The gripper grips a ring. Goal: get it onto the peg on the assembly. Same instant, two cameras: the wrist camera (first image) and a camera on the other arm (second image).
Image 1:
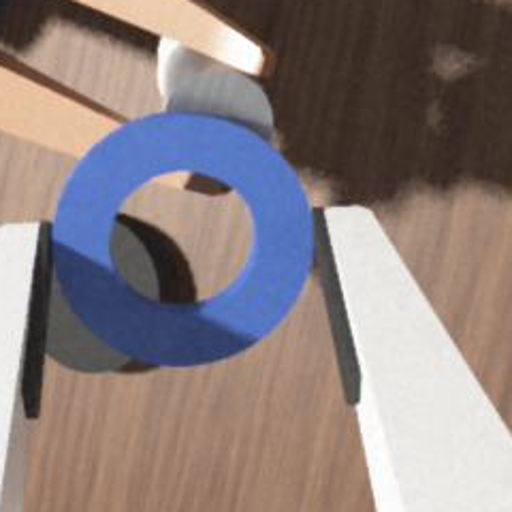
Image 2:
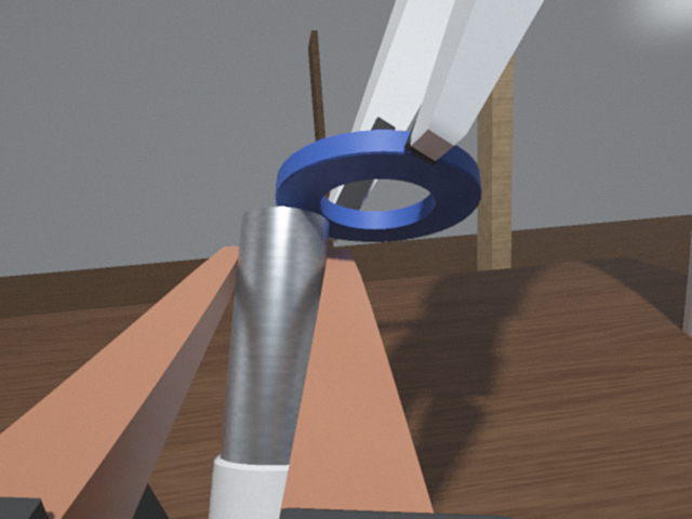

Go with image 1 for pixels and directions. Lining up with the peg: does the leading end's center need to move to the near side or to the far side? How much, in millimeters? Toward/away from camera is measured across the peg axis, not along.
16.0 mm to the near side

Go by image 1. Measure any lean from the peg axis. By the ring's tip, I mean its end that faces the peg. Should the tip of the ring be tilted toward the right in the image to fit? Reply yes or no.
yes

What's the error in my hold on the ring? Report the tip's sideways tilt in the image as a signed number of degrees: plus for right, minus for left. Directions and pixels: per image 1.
-4°

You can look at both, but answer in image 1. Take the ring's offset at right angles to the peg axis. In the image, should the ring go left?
No

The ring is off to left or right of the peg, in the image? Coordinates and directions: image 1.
Left
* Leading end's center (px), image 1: (180, 235)
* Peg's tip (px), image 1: (217, 123)
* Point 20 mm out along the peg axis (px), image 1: (225, 154)
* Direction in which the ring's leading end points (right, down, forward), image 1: [-0.05, -0.19, 0.98]
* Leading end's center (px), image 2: (377, 207)
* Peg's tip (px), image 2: (285, 222)
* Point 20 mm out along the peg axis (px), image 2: (291, 130)
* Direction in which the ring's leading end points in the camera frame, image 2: [-0.01, 0.95, -0.32]
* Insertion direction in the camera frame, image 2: [-0.03, 0.97, -0.25]
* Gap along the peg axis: 3.5 mm
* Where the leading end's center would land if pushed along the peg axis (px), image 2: (376, 224)
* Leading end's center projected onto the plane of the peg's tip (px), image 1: (180, 228)

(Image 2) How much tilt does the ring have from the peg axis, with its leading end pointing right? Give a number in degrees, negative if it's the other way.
1
